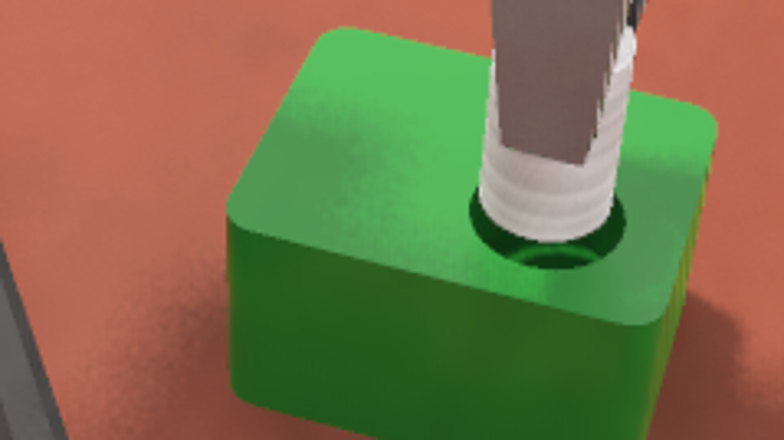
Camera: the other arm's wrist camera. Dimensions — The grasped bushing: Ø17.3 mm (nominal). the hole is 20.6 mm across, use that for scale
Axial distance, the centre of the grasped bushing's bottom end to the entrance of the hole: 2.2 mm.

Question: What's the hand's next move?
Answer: It's lined up and straight, so slide it straight in.
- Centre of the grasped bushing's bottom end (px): (545, 195)
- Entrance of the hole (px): (547, 214)
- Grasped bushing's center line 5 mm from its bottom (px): (549, 166)
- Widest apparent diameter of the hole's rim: 158 px
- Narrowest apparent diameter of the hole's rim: 106 px
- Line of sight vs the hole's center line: 47°
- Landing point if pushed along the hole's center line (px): (543, 208)
